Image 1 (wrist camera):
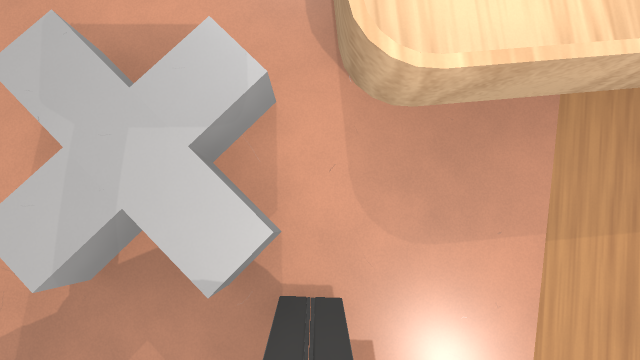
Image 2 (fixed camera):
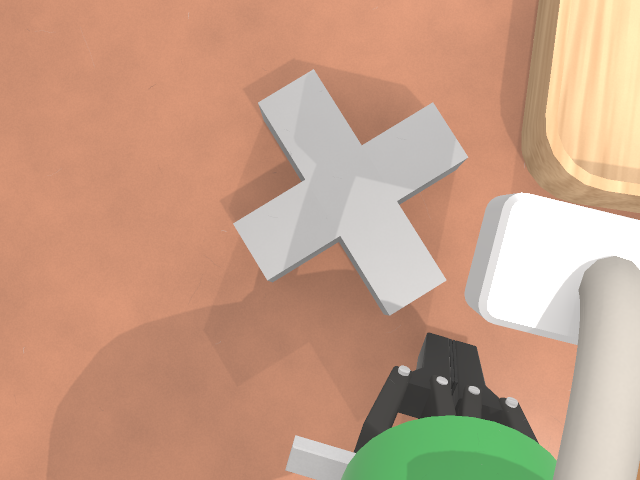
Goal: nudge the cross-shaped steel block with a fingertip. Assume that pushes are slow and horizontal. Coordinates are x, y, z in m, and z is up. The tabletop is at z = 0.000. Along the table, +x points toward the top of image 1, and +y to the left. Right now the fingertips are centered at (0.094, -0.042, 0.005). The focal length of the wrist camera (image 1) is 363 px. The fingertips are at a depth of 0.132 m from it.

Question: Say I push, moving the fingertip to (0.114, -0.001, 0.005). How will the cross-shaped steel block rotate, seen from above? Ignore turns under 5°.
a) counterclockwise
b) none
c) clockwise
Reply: c

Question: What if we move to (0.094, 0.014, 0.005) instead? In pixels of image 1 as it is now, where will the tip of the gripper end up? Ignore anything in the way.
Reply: (154, 313)
